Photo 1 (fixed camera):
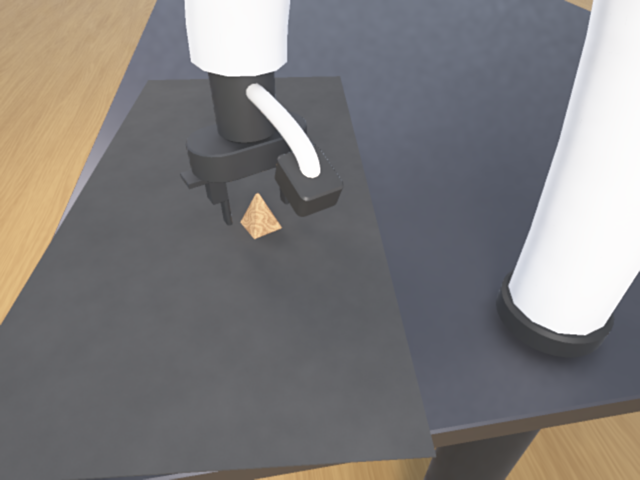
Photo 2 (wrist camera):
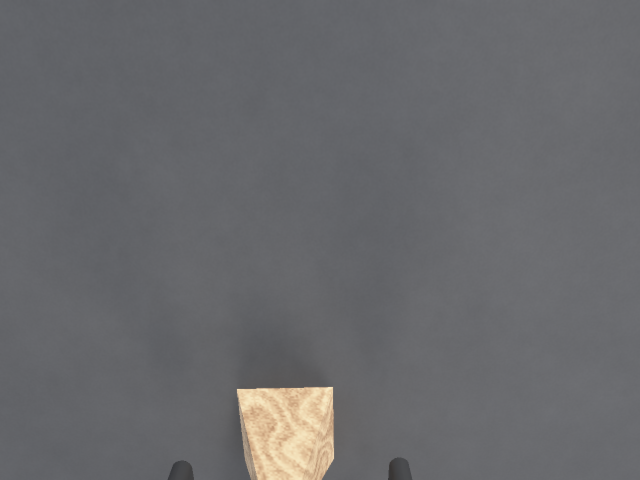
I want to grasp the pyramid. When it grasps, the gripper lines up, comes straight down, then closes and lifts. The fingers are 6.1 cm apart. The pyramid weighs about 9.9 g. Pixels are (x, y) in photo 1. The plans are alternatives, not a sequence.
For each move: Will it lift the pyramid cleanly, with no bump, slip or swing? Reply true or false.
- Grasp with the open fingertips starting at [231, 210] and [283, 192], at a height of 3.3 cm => true
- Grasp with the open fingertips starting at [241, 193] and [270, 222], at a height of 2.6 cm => true
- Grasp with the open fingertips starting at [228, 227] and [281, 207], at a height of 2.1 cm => true
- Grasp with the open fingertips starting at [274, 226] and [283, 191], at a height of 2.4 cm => false
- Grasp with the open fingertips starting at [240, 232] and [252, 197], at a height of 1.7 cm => false
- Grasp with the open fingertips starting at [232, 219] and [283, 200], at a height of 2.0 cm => true
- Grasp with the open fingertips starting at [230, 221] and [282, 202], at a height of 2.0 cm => true
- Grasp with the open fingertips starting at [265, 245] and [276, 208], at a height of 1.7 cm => false
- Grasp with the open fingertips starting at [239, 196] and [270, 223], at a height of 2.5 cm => true
